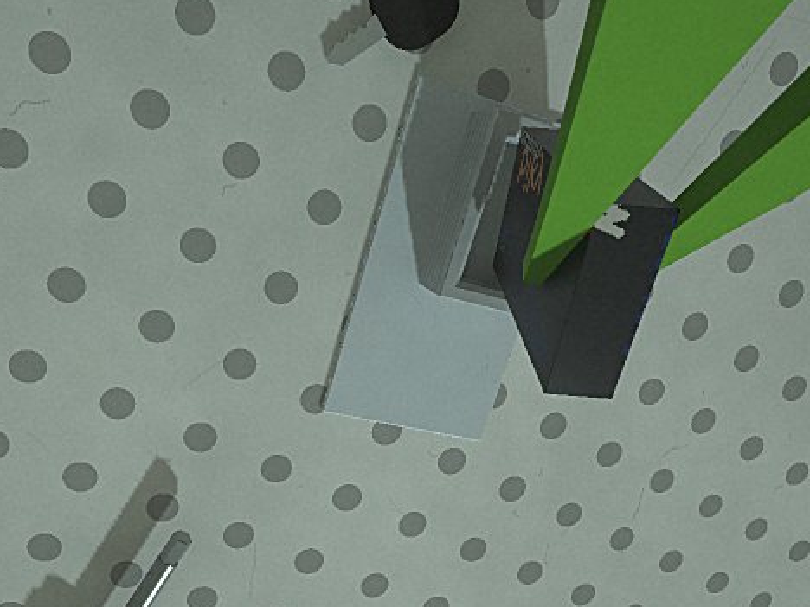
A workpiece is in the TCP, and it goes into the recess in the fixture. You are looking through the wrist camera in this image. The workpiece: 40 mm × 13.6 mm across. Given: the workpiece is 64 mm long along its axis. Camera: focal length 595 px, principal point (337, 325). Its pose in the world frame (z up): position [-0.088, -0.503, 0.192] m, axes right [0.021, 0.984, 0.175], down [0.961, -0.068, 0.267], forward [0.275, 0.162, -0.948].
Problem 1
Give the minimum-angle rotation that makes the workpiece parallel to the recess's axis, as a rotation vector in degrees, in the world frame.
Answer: [-14, -14, 0]

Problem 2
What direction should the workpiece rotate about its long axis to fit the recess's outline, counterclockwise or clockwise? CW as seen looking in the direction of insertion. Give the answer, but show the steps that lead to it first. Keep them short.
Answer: Across its tip, its midline runs from (506, 200) to (555, 204)
Matched to the recess, that would run from (507, 195) to (553, 209)
So it's rolled about 13° counterclockwise
=> Clockwise

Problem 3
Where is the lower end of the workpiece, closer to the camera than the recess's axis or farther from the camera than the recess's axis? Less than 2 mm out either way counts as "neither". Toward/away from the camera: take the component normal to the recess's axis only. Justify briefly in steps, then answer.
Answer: Tip at (530, 202), recess at (513, 218)
Gap along the axis ≈ 12.9 mm
Pushed straight in, it lands at (509, 199)
Its miss has a component of 7.7 px closer to the camera
Scale that way ≈ 3.07 px/mm
Offset = 7.7 / 3.07 = 2.5 mm
=> Closer

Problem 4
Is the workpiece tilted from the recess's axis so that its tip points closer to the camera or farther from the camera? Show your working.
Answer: Tip at (530, 202)
50 mm back along its center line: (584, 278)
If it were straight, that would be at (652, 220)
The difference has a component of 39.9 px closer to the camera
At about 4.36 px/mm, that's 39.9 / 4.36 = 9.2 mm
Its tail end leans asin(9.2 / 50) = 11° that way, so its tip points farther from the camera
=> Farther

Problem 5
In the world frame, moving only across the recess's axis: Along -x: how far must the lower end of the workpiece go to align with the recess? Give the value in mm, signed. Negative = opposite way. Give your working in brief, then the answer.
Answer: Move down in the image ≈ 5.2 mm, along [0.98, -0.20, 0.00]
Move farther from the camera ≈ 2.5 mm, along [0.20, 0.98, 0.00]
x: 5.2 × 0.98 + 2.5 × 0.2 = 5.6 mm
=> -5.6
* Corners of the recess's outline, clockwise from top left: (510, 133), (565, 152), (515, 295), (462, 282)
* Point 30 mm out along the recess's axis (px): (566, 229)
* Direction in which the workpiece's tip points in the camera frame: [0.06, -0.49, 0.87]
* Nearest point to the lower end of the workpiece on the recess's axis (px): (534, 222)
